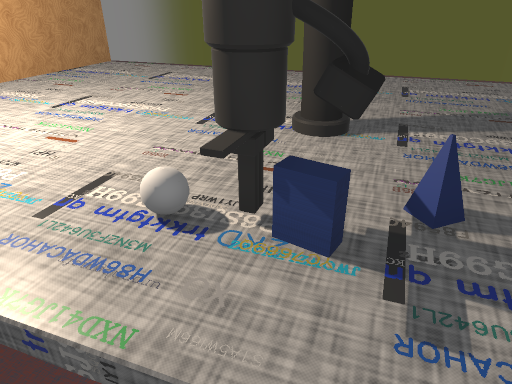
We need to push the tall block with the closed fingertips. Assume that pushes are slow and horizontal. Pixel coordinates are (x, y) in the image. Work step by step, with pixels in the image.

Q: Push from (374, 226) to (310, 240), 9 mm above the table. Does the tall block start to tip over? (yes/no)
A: Center of mass: (309, 205)
The push is 9 mm up, and the edge of the base is 24 mm past the center of mass.
Tipping takes table friction over about 2.7, and most tables have less.
Answer: no
